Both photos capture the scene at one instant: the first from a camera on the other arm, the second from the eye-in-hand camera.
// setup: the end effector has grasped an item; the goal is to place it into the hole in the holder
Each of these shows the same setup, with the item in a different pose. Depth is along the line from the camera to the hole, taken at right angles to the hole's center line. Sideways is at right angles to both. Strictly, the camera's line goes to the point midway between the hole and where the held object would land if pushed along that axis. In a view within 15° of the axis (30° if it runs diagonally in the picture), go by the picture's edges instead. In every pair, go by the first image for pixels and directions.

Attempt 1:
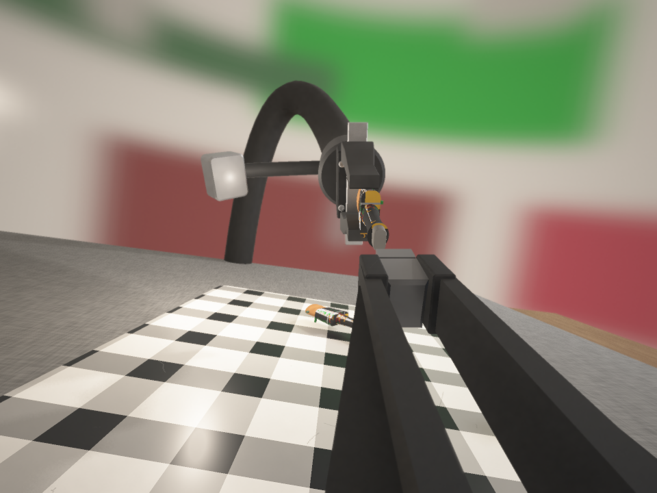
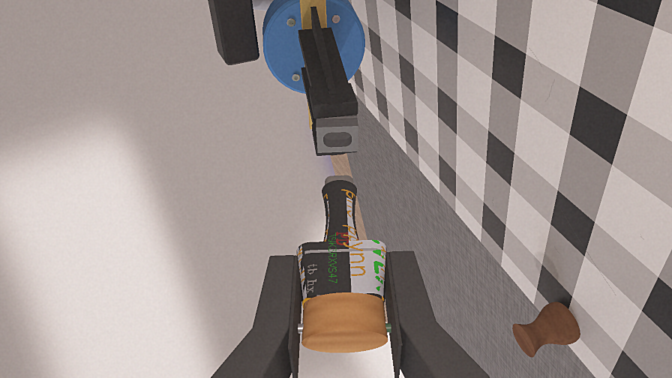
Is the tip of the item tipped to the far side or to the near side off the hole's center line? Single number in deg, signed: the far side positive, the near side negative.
0.0
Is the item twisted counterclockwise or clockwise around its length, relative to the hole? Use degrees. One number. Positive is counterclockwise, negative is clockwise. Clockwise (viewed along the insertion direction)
0.0
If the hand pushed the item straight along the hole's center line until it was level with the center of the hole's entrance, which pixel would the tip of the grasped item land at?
(391, 270)

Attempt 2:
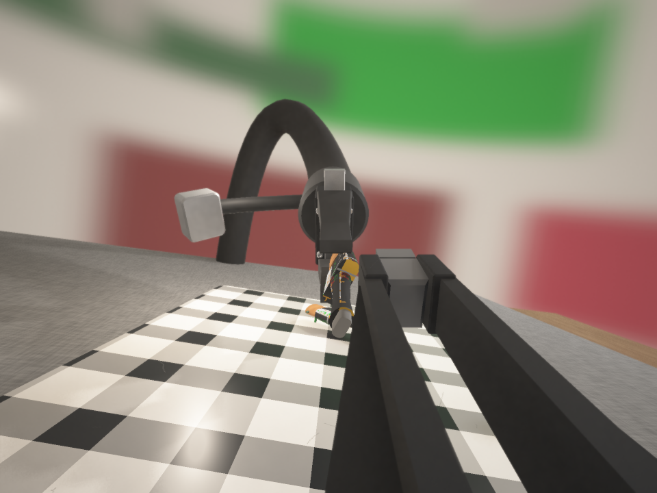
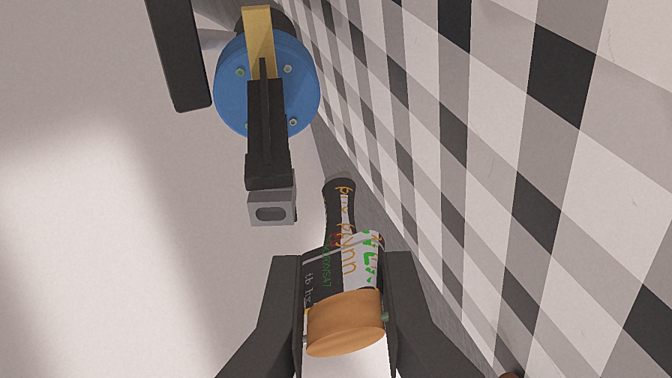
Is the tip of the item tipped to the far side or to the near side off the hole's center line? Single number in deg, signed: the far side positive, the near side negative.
-0.4
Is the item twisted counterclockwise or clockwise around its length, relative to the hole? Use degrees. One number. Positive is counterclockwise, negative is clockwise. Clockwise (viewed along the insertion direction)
25.0
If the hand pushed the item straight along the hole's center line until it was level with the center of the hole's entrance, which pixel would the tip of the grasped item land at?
(341, 331)

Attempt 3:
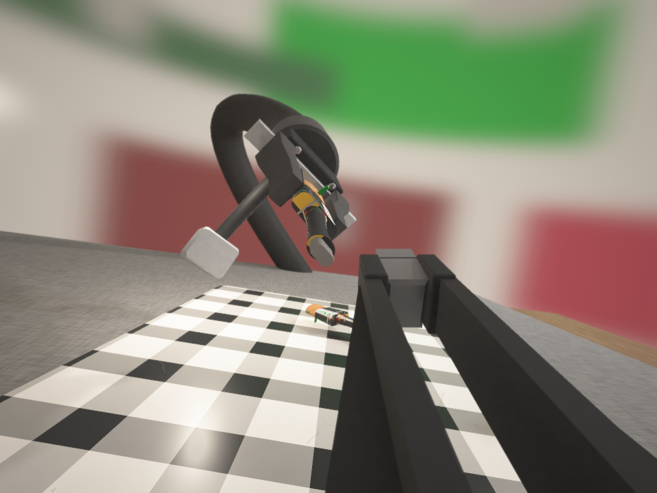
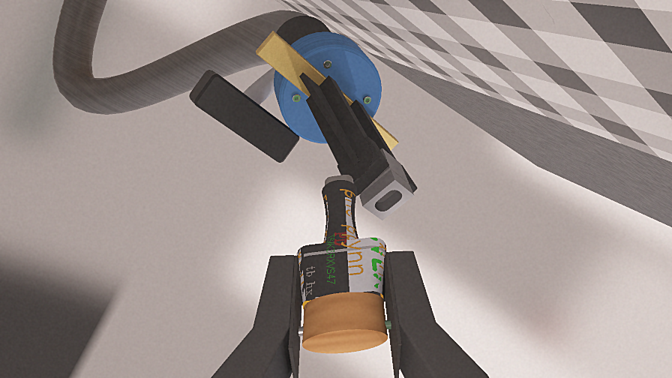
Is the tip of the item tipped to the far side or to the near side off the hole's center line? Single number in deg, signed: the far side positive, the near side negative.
5.7
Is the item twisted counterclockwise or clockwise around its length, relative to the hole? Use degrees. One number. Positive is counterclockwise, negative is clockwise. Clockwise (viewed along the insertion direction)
-35.9
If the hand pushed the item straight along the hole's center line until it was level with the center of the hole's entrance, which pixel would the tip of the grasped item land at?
(322, 260)
